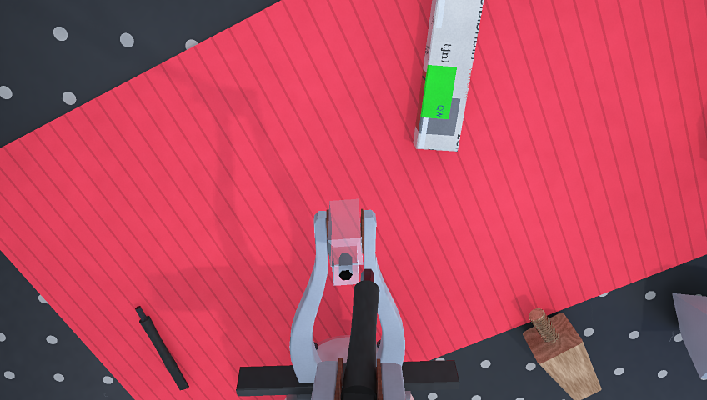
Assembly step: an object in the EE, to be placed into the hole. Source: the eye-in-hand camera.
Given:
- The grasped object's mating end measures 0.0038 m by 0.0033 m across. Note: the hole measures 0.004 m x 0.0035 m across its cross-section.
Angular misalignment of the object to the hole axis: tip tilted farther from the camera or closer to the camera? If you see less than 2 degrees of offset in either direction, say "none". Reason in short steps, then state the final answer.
Tip at x=367, y=273
30 mm back along its center line: x=363, y=338
If it were straight, that would be at x=373, y=350
The difference has a component of 11.6 px closer to the camera
At about 3.34 px/mm, that's 11.6 / 3.34 = 3.5 mm
Its rear end leans asin(3.5 / 30) = 7° that way, so its tip points farther from the camera
=> farther
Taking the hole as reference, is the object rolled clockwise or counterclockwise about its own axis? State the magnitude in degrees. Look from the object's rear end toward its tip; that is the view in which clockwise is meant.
clockwise, 5 degrees
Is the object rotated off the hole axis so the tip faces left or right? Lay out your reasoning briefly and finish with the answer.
Tip at x=367, y=273
30 mm back along its center line: x=363, y=338
If it were straight, that would be at x=373, y=350
The difference has a component of 10.4 px left
At about 4.42 px/mm, that's 10.4 / 4.42 = 2.4 mm
Its rear end leans asin(2.4 / 30) = 5° that way, so its tip points right
=> right
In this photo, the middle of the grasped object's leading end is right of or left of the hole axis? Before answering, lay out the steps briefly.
Tip at x=367, y=273, hole at x=345, y=275
Gap along the axis ≈ 2.3 mm
Pushed straight in, it lands at x=367, y=268
Its miss has a component of 22.1 px right
Scale that way ≈ 3.46 px/mm
Offset = 22.1 / 3.46 = 6.4 mm
=> right
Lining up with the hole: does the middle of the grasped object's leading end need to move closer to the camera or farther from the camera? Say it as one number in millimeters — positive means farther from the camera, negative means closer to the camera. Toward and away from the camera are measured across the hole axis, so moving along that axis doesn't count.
1.9
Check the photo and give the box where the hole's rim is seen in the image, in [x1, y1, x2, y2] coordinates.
[339, 270, 352, 280]
